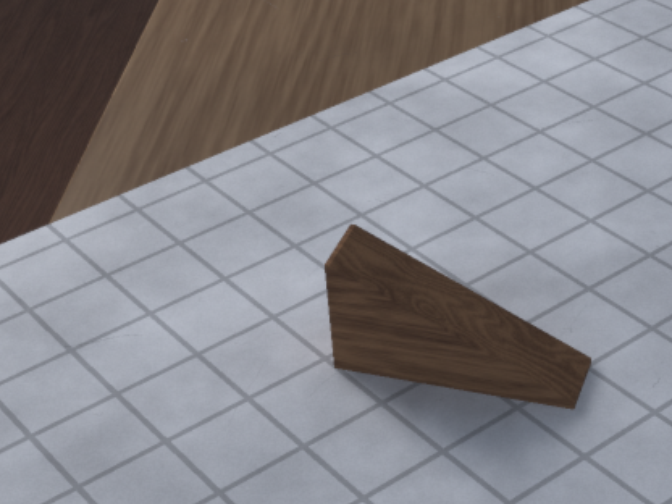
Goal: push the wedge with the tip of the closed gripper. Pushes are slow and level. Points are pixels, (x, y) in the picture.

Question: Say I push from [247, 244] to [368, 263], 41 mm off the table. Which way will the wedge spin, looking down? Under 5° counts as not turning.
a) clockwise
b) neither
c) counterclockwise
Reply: b
